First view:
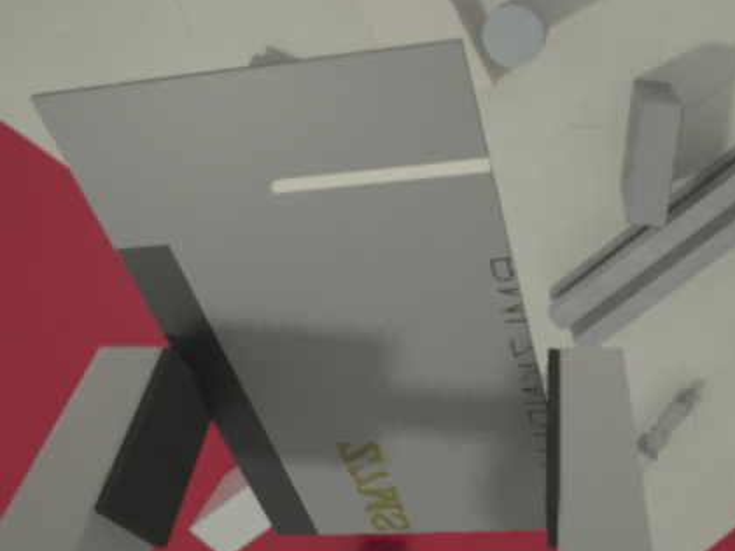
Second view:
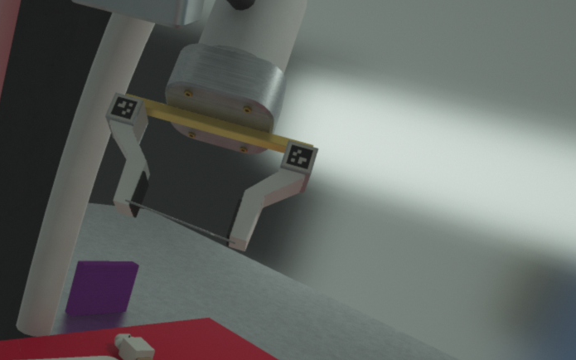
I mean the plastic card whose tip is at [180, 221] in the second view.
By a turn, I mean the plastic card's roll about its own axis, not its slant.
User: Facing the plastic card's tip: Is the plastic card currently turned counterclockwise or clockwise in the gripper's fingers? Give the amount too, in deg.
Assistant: clockwise, 5°

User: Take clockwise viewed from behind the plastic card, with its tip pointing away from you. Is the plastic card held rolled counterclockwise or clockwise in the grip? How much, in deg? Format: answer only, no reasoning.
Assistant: counterclockwise, 5°

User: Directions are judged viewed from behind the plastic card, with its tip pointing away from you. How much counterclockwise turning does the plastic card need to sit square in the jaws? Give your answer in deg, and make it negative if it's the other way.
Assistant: -5
